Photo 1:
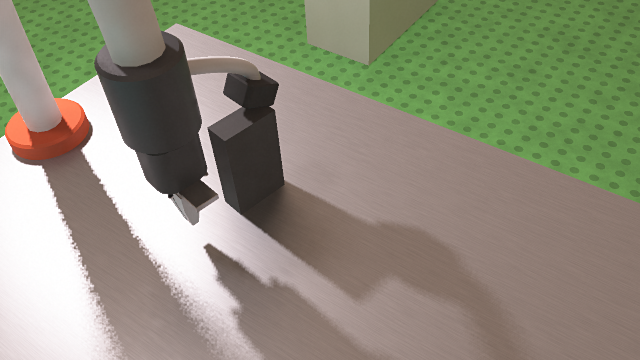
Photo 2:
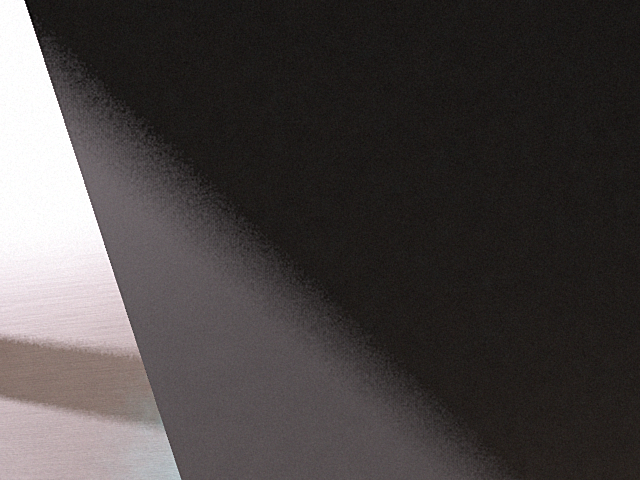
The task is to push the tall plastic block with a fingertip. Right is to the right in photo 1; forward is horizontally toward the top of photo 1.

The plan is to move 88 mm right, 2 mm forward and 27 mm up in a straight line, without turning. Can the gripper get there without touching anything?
No.
